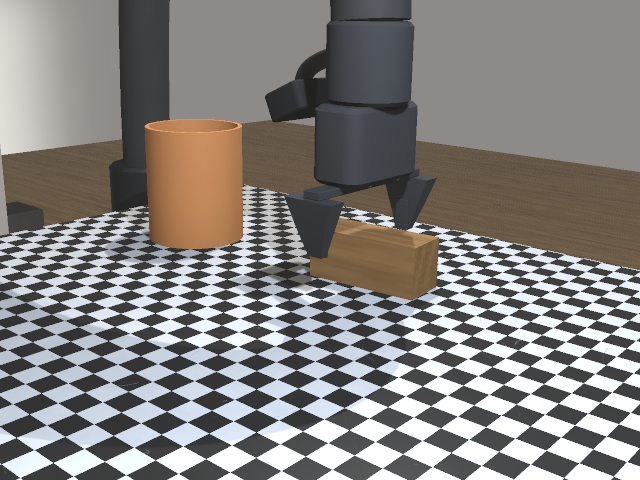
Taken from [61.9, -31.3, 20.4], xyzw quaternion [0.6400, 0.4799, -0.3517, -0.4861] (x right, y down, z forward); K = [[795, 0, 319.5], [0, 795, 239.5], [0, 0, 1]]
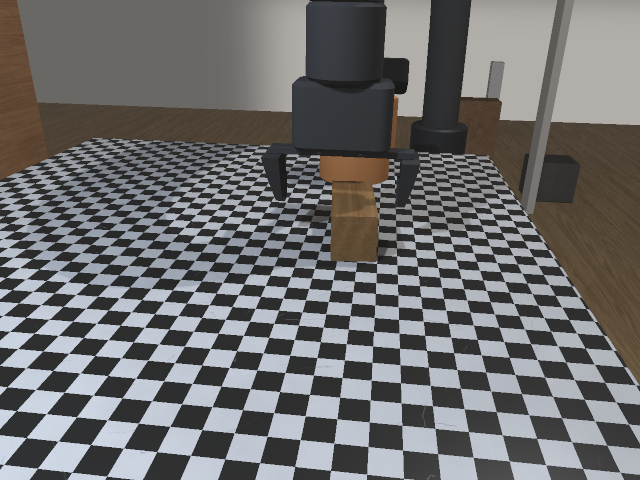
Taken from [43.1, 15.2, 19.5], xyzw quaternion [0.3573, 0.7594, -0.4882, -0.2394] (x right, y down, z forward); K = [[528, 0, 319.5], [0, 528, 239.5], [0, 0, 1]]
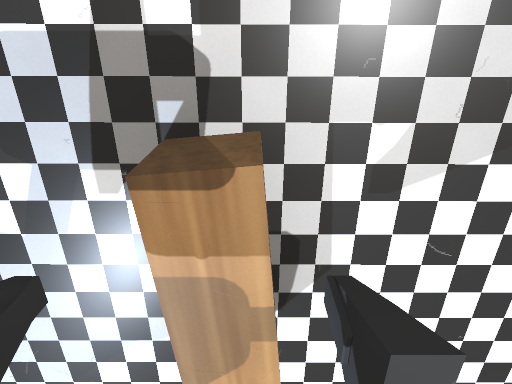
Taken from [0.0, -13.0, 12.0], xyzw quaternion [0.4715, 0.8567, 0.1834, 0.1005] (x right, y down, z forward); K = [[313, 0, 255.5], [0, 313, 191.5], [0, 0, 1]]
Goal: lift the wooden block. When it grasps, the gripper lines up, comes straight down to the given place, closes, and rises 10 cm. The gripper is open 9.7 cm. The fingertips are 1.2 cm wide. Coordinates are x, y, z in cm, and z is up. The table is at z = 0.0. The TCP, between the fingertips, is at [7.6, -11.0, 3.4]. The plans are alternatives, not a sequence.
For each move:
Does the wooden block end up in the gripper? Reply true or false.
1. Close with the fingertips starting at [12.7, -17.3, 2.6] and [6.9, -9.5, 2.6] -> false
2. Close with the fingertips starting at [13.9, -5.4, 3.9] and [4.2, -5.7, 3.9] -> false
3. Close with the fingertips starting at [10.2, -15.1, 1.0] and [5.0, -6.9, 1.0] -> true
